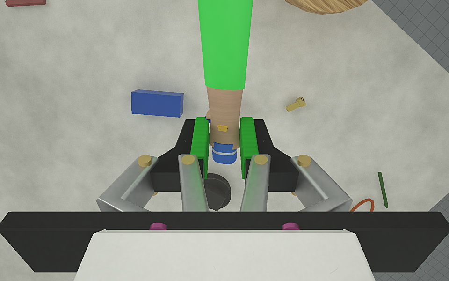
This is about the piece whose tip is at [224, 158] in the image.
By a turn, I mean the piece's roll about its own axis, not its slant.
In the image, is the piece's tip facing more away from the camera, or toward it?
away
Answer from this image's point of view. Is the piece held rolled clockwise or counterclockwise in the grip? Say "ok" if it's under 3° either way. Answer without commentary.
clockwise
